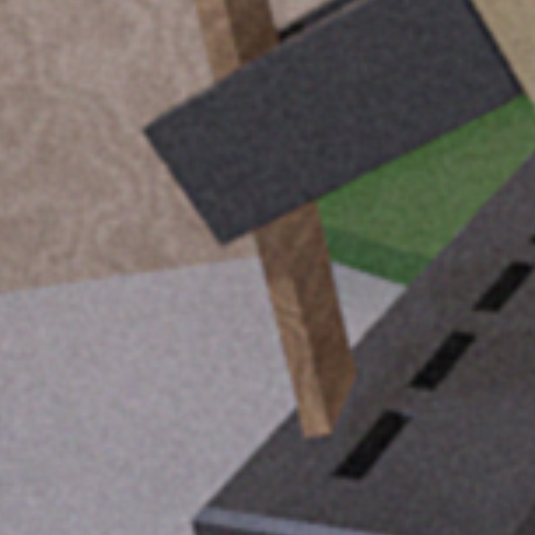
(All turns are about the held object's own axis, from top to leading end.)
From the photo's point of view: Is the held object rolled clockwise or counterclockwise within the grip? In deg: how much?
8.9° counterclockwise
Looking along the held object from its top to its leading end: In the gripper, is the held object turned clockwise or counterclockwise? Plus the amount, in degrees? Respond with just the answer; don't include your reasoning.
8.9° counterclockwise
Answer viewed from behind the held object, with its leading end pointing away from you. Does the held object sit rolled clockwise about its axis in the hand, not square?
no
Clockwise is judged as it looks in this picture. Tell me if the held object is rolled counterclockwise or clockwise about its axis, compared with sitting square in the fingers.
counterclockwise
